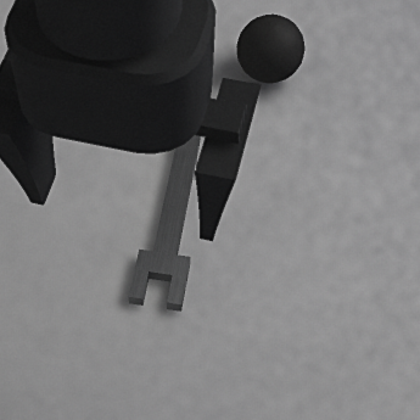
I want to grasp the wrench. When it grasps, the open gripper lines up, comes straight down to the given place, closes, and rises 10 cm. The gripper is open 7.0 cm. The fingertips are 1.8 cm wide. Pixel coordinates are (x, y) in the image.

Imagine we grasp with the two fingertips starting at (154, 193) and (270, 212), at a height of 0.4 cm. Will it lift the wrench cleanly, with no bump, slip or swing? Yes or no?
Yes
